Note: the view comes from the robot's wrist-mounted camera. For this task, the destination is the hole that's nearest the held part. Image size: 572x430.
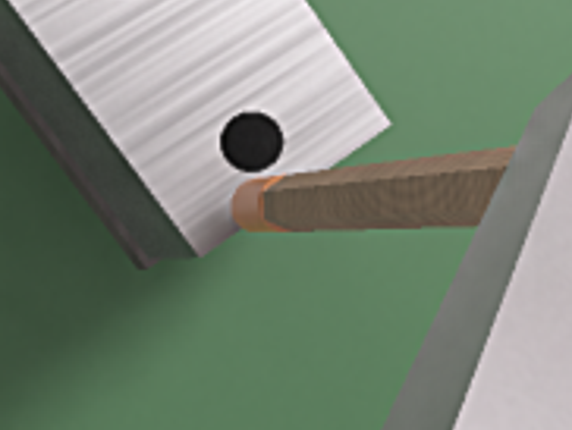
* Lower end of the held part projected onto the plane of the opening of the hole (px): (247, 207)
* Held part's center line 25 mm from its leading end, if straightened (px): (300, 198)
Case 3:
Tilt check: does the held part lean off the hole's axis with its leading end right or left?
Left
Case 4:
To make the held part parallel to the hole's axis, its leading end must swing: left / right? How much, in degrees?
Right, 4°
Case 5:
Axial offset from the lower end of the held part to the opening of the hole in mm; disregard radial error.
Can't tell exactly from nearly end-on: roughly 0 to 20 mm. A look from the side would settle it.
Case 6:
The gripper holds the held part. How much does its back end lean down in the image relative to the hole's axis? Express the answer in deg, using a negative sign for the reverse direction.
1
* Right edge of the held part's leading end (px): (277, 206)
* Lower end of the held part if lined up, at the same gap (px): (261, 138)
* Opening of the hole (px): (252, 141)
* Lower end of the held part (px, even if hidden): (256, 205)
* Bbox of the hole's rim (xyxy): [219, 110, 284, 172]
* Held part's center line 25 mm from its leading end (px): (313, 201)
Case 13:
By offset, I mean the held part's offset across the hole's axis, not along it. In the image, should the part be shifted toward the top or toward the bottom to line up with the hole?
Toward the top
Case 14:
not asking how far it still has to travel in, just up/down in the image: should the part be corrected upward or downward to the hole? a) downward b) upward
b
